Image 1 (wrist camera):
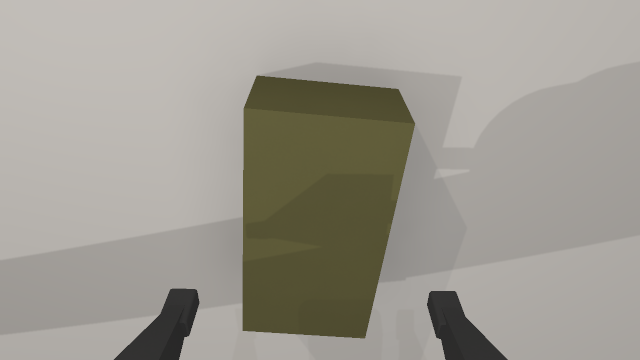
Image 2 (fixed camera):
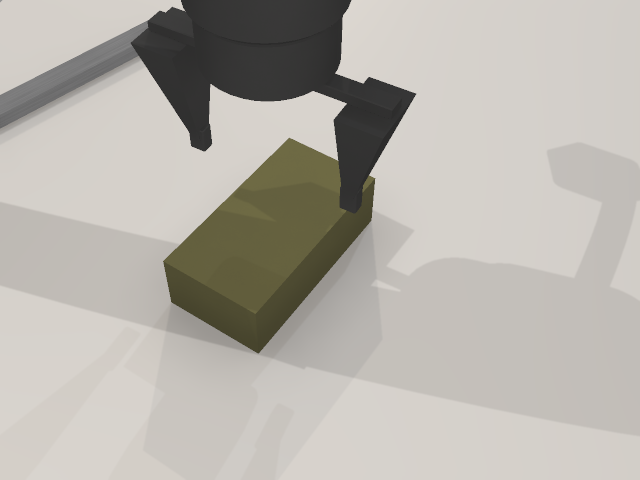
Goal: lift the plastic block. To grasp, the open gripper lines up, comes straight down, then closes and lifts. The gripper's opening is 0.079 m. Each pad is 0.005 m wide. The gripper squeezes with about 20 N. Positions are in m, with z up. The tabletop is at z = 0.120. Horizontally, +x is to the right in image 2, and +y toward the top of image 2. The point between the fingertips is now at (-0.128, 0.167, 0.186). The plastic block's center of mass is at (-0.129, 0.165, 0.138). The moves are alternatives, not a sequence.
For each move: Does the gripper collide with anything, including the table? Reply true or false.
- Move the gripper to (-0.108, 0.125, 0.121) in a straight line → true
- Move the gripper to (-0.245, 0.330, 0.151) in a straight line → false
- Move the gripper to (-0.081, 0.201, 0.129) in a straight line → true
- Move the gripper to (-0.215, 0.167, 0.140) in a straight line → true
